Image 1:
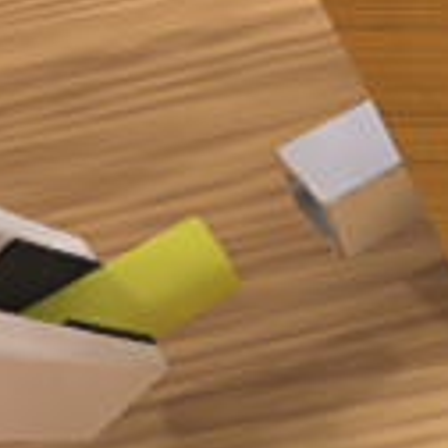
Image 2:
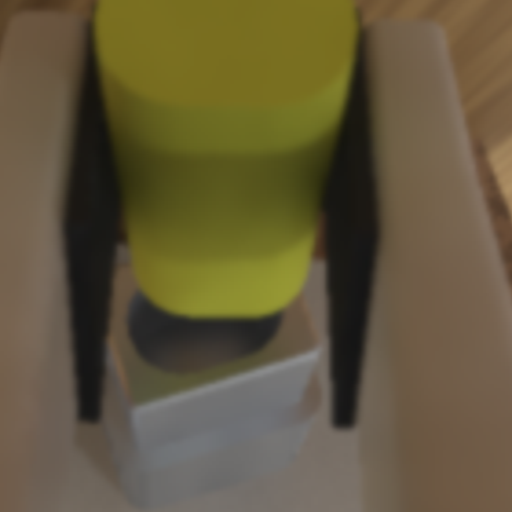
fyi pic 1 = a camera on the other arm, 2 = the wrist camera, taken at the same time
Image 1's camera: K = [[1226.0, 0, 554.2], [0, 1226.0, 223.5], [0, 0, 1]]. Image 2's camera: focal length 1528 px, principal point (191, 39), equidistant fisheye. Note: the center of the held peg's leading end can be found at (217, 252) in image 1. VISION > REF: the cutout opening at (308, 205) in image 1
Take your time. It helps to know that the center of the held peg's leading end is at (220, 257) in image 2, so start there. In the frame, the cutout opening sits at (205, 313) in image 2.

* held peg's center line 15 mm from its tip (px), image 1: (126, 303)
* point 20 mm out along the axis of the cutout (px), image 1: (192, 269)
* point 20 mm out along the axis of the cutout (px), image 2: (211, 244)
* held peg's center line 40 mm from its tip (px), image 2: (225, 34)
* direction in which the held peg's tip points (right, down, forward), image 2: [0.01, 0.42, 0.91]
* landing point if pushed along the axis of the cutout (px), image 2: (214, 310)
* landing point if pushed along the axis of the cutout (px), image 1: (306, 203)
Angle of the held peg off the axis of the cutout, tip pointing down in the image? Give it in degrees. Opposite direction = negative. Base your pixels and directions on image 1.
-1
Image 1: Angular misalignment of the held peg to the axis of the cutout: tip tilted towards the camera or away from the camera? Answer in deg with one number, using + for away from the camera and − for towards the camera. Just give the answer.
+1
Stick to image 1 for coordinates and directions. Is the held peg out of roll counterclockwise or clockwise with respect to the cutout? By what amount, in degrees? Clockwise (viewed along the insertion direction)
clockwise, 20°
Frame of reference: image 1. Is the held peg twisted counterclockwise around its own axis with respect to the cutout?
no
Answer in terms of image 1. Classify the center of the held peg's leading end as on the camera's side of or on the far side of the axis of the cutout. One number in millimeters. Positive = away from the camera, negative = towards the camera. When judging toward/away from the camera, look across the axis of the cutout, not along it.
+1
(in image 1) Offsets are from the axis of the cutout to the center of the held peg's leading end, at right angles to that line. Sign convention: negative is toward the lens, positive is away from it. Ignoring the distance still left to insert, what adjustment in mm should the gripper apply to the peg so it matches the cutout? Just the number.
-1
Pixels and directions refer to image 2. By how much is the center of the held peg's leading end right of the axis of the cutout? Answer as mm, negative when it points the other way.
+1
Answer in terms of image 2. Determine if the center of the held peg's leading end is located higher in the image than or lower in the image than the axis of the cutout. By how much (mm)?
0 mm
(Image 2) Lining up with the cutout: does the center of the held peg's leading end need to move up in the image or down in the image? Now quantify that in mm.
0 mm
